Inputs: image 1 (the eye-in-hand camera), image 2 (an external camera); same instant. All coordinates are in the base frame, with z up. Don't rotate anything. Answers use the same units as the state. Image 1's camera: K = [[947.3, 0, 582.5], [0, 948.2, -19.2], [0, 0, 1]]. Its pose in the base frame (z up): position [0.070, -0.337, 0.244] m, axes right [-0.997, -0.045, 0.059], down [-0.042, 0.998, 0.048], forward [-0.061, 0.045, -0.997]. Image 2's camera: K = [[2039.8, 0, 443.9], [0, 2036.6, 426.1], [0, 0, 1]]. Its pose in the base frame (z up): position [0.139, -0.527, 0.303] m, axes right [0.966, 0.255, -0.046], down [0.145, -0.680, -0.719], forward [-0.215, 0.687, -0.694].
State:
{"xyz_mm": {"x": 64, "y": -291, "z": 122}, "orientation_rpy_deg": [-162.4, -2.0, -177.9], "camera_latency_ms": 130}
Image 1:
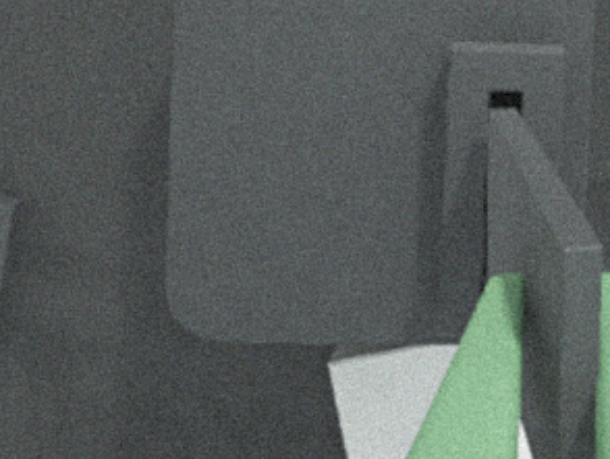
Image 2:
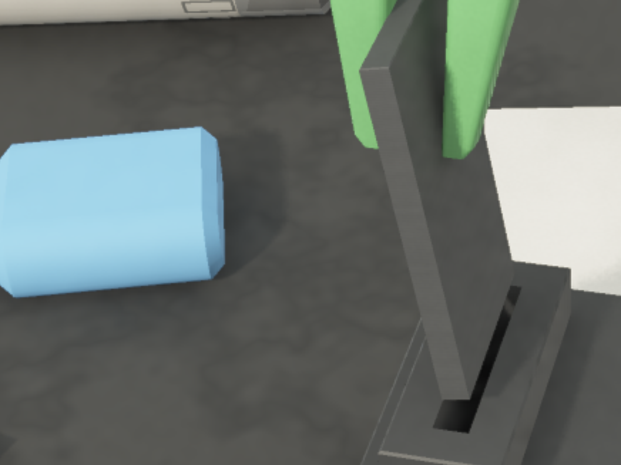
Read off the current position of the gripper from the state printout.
{"x": 64, "y": -291, "z": 122}

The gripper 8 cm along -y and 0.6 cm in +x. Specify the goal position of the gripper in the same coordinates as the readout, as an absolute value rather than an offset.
{"x": 70, "y": -371, "z": 122}
